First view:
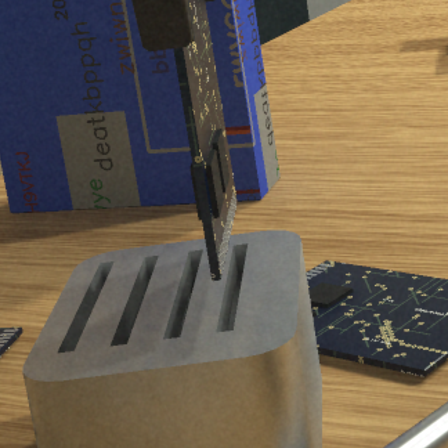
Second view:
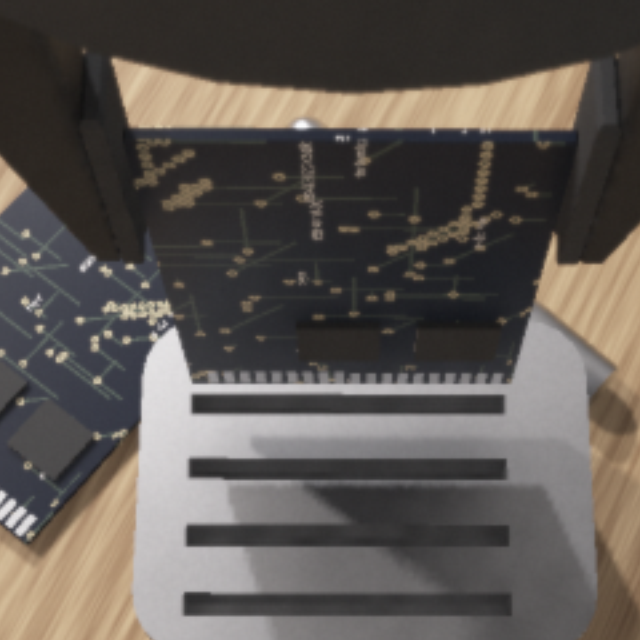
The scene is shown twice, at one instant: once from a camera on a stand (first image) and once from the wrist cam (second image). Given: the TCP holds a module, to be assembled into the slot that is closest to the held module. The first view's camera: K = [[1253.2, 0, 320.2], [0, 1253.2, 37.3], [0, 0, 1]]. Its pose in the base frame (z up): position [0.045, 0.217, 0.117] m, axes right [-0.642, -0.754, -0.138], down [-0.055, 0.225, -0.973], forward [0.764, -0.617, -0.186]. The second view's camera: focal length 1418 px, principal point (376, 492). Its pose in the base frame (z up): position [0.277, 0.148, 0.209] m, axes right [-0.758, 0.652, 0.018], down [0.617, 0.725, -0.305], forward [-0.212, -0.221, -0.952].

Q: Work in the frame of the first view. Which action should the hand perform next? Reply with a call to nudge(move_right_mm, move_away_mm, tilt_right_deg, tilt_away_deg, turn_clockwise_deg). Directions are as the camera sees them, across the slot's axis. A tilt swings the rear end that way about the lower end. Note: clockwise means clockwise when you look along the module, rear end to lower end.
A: nudge(0.1, 0.4, 0, 0, 0)
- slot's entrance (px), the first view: (233, 284)
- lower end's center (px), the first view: (225, 239)
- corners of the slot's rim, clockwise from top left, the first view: (233, 245), (247, 243), (233, 330), (216, 332)
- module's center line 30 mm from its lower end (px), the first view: (200, 83)
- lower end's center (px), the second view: (351, 378)
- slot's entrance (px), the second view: (348, 404)
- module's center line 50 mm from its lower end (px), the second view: (351, 178)
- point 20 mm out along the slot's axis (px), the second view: (348, 344)
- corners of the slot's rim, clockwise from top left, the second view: (191, 393), (504, 394), (505, 415), (190, 414)
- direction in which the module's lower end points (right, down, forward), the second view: [-0.02, 0.30, 0.95]
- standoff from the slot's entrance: 9.0 mm
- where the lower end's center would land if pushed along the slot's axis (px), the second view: (351, 404)
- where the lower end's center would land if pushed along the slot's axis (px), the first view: (233, 285)
